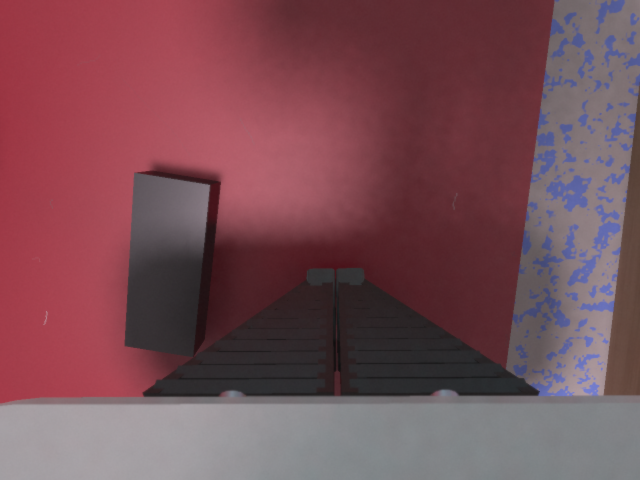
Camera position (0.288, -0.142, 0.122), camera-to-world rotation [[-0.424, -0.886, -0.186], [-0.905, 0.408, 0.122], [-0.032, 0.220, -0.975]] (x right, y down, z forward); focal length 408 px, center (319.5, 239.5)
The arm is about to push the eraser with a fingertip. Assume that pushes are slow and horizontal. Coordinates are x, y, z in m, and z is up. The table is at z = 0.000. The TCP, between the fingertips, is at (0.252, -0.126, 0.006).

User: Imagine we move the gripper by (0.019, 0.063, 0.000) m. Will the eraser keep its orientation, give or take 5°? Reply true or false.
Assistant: false
